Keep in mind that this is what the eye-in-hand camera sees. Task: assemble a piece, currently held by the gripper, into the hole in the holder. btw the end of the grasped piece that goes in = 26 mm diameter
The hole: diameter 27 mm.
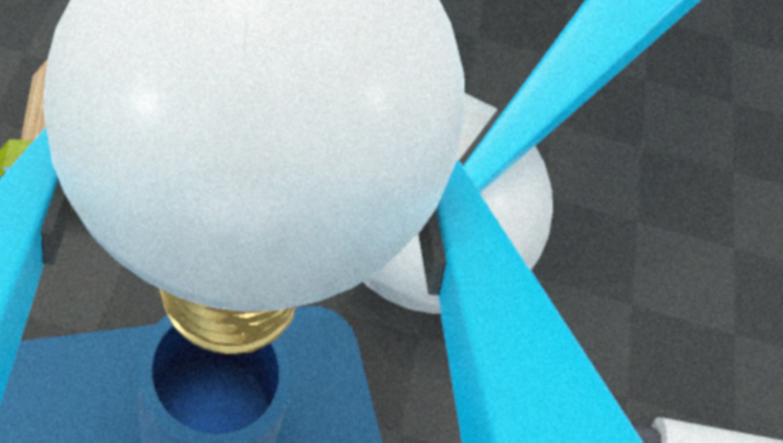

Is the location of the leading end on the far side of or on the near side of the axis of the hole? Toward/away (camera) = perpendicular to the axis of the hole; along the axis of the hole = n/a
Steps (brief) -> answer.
Leading end at (228, 290), hole at (215, 370)
Gap along the axis ≈ 34.1 mm
Pushed straight in, it lands at (219, 360)
Its miss has a component of 9.8 px to the far side
Scale that way ≈ 4.55 px/mm
Offset = 9.8 / 4.55 = 2.2 mm
Answer: Far side
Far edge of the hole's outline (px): (223, 311)
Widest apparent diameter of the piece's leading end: 128 px
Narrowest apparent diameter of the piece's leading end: 116 px
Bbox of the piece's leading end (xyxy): [165, 233, 292, 350]
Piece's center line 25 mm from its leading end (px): (237, 223)
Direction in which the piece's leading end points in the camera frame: [-0.04, 0.59, 0.81]
